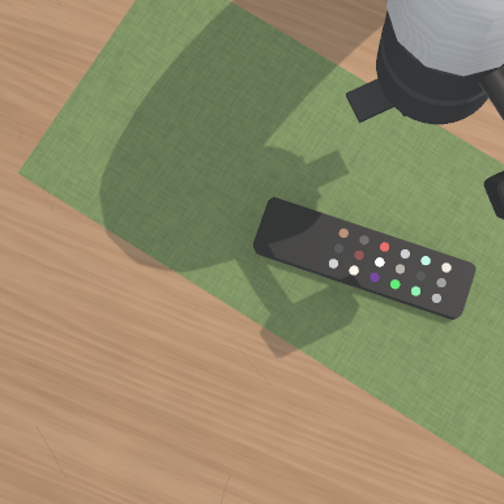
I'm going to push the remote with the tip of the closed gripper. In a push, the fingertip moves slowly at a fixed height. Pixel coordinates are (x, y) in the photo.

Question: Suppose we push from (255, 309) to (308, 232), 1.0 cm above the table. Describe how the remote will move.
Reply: It slides, and turns clockwise by about 20° (seen from above).
